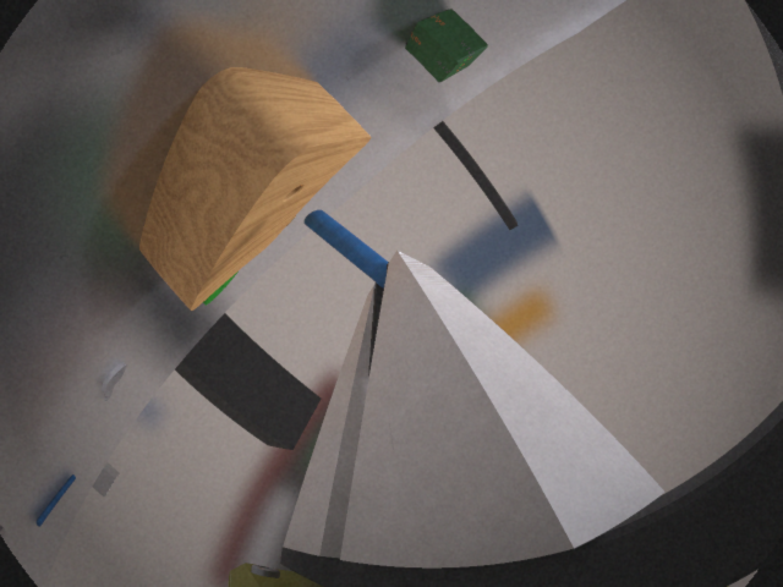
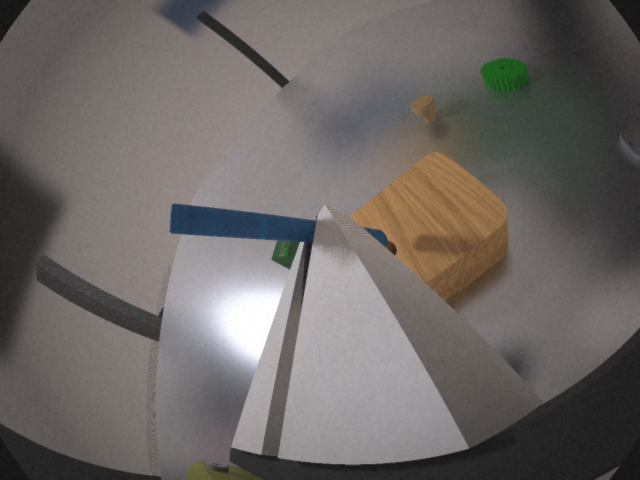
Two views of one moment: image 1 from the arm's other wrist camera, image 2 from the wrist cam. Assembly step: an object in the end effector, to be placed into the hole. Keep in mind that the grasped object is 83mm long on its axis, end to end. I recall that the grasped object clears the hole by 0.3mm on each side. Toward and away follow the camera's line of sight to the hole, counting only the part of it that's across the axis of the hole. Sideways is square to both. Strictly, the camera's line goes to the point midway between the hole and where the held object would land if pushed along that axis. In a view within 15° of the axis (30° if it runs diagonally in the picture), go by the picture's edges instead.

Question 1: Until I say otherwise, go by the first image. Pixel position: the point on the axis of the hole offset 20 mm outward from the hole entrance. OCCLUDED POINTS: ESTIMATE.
[336, 239]
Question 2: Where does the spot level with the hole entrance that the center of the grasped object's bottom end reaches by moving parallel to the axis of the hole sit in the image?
[292, 194]
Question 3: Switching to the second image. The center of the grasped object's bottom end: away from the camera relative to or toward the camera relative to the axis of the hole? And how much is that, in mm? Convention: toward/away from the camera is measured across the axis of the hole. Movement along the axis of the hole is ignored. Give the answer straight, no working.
toward, 0.1 mm
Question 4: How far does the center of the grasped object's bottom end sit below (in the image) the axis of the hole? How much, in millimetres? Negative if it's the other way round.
-0.7
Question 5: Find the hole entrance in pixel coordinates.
[389, 248]
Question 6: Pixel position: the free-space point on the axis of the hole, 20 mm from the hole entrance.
[368, 227]
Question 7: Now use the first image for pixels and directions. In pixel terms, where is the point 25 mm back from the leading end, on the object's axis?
[374, 265]
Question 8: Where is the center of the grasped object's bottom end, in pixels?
[313, 216]
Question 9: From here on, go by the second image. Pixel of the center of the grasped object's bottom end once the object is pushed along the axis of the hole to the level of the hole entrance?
[391, 247]
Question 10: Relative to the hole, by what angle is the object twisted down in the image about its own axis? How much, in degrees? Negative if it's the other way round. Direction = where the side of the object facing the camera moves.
-1
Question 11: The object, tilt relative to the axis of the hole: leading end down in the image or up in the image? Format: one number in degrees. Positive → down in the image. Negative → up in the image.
-21
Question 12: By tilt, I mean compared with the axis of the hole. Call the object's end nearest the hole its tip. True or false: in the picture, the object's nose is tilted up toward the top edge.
True
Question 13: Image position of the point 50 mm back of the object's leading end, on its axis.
[282, 228]
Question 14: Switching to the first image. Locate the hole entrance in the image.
[293, 193]
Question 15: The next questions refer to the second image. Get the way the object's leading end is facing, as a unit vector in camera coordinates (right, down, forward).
[0.77, 0.06, 0.63]
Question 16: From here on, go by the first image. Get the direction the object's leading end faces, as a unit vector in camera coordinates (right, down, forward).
[-0.77, -0.63, 0.10]
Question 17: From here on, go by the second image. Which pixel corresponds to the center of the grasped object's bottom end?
[381, 238]
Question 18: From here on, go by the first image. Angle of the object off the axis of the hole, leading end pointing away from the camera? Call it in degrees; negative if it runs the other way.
23
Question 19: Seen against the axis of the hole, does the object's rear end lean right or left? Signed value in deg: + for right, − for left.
8
